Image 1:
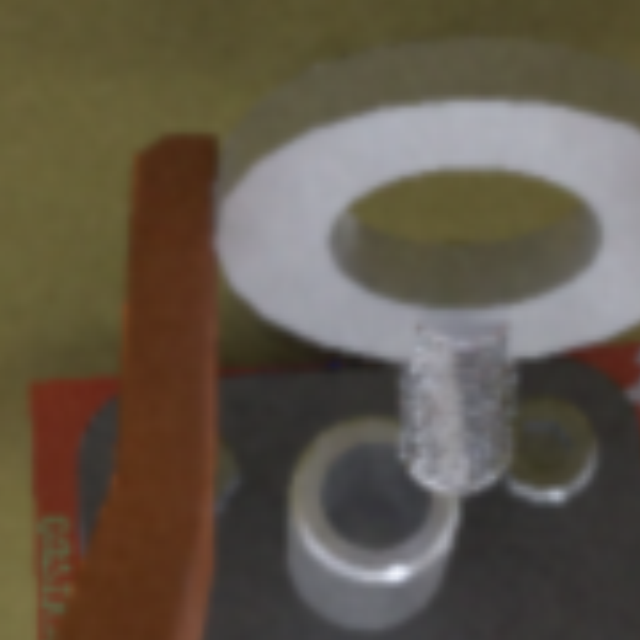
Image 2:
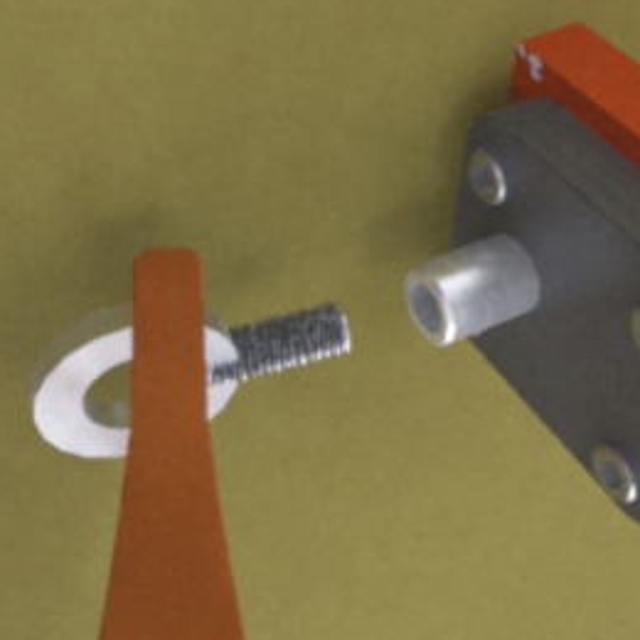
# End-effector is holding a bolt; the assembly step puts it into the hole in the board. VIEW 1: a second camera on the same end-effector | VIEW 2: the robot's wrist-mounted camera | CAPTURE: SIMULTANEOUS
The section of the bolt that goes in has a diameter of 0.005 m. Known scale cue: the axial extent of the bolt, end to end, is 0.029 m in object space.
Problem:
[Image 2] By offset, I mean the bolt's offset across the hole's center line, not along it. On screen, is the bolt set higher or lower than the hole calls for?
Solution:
higher

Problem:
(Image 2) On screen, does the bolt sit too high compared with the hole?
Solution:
Yes

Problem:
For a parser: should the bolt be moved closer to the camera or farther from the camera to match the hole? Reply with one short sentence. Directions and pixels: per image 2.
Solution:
It should be moved farther from the camera.

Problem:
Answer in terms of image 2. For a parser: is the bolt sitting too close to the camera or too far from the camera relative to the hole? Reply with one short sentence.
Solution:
It is too close to the camera.

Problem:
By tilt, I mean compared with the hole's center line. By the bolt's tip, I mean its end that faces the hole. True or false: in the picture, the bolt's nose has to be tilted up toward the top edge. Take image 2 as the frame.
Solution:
True

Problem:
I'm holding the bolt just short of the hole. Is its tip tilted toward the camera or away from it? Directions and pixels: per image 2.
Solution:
Toward the camera.
